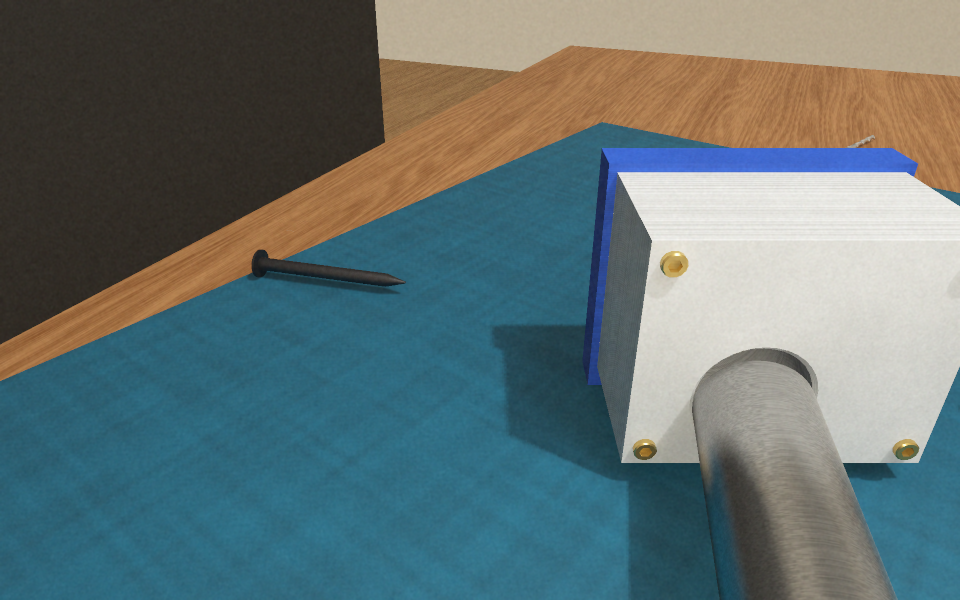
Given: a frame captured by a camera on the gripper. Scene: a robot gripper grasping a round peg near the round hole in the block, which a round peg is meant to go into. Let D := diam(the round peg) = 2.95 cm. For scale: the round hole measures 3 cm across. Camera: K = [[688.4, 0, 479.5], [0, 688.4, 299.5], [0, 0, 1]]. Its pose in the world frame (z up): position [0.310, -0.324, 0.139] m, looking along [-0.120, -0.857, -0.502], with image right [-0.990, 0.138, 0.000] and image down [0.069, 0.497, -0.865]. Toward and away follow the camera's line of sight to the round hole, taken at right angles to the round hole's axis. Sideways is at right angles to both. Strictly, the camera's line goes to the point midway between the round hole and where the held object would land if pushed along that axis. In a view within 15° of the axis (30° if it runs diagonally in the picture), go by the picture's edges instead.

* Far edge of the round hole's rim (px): (773, 438)
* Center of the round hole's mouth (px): (753, 399)
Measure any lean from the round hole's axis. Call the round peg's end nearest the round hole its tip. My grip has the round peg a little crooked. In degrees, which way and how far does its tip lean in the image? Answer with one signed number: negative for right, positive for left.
-8°
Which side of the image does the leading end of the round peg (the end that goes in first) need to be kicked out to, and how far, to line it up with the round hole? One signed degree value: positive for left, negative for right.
8°
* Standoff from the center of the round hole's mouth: 0.0027 m
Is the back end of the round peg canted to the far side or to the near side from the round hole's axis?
Near side
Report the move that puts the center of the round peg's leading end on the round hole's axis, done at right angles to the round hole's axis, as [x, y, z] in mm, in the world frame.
[-0.9, 0.1, 0.8]
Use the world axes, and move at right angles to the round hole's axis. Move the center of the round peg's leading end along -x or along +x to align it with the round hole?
-x
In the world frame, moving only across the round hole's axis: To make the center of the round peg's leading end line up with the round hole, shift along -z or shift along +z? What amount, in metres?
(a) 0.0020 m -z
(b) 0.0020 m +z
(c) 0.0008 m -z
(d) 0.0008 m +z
d
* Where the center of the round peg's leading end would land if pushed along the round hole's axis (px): (749, 402)
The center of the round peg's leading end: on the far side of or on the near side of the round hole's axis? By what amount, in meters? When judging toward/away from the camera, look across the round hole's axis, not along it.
Far side, 0.0002 m
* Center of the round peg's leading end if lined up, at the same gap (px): (756, 406)
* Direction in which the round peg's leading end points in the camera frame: [0.17, -0.49, 0.86]
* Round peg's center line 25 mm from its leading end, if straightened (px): (791, 481)
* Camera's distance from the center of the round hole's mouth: 19.0 cm
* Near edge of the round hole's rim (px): (731, 359)
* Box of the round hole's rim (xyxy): [693, 351, 813, 444]
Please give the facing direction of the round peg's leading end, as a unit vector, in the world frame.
[-0.31, -0.95, -0.01]
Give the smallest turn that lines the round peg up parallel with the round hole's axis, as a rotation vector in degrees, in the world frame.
[0, 0, 10]
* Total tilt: 10 degrees
